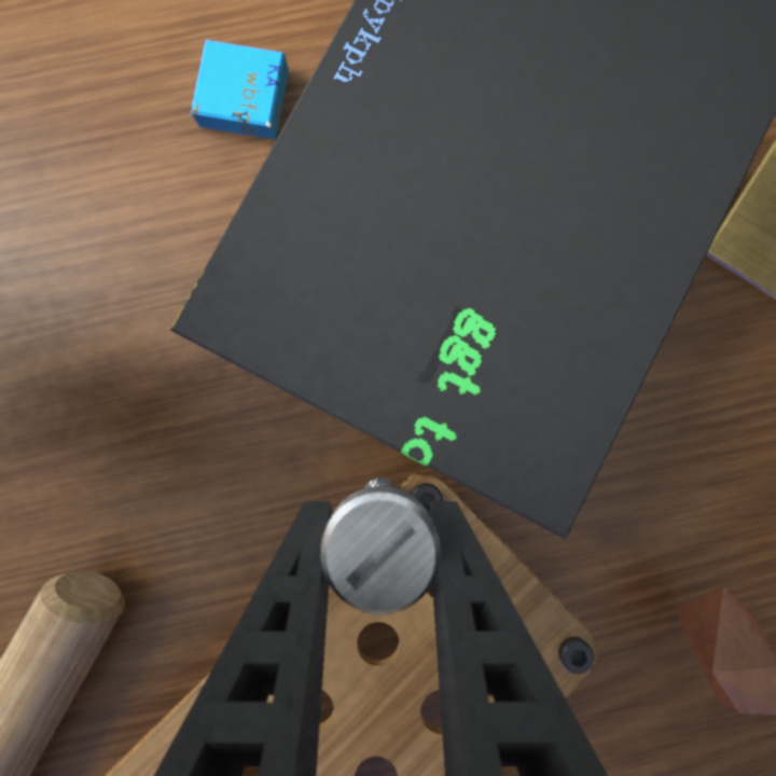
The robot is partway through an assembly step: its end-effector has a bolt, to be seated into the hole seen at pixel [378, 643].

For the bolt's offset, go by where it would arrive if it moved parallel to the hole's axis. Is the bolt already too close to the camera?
Yes

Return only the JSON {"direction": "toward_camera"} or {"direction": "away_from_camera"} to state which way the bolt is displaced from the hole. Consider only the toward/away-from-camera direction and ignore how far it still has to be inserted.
{"direction": "toward_camera"}

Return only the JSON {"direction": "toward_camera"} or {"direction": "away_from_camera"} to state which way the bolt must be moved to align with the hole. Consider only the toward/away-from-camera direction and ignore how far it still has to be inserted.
{"direction": "away_from_camera"}
